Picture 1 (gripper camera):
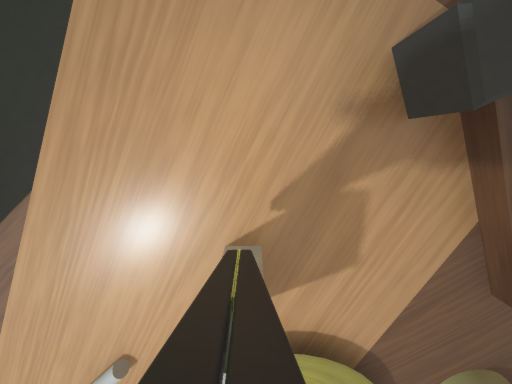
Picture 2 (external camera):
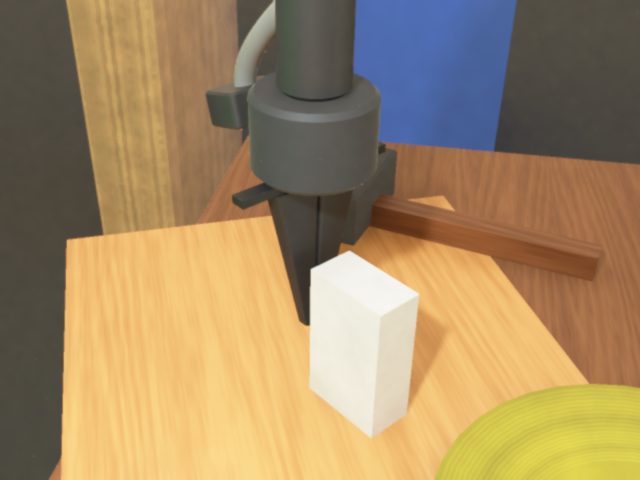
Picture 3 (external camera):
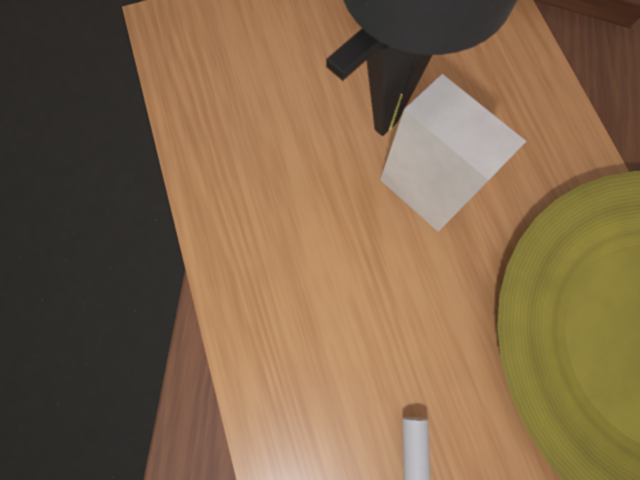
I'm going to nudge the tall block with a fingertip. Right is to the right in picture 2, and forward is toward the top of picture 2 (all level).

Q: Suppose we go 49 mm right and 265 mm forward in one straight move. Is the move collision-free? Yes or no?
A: No
